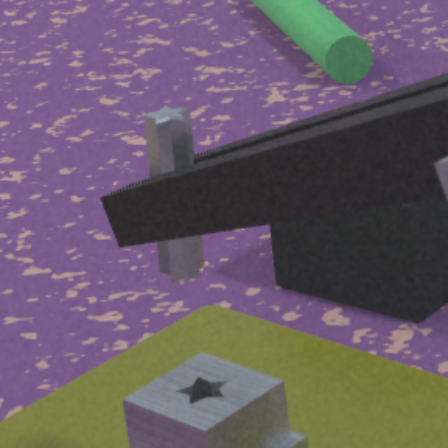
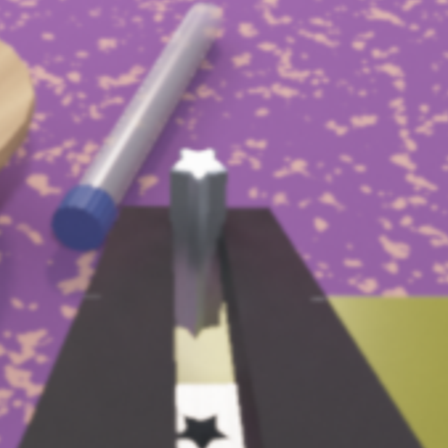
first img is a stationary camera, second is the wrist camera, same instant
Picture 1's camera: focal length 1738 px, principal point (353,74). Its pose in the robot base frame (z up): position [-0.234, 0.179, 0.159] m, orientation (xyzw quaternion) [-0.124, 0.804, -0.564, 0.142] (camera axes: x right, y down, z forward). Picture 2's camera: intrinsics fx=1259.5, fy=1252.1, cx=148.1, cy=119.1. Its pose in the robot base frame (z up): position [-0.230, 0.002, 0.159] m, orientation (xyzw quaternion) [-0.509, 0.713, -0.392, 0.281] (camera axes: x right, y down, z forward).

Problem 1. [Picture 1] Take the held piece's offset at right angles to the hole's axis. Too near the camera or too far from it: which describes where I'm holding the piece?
Too near the camera.

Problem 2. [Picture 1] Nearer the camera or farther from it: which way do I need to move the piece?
Farther from it.

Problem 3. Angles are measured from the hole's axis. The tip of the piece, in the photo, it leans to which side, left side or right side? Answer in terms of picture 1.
left

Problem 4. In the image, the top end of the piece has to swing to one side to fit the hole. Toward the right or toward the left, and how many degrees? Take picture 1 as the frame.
Toward the left, 1.7°

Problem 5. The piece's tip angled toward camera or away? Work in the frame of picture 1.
away

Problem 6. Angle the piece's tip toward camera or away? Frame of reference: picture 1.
toward
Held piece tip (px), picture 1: (183,274)
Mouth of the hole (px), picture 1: (203,389)
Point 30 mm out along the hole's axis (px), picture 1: (182,226)
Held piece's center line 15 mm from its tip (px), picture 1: (175,190)
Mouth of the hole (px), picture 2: (201,431)
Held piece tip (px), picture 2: (194,322)
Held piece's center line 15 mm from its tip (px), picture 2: (196,242)
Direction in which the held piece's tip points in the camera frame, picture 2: [0.00, 0.82, 0.57]
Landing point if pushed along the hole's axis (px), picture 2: (191,434)
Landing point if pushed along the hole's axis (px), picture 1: (199,394)
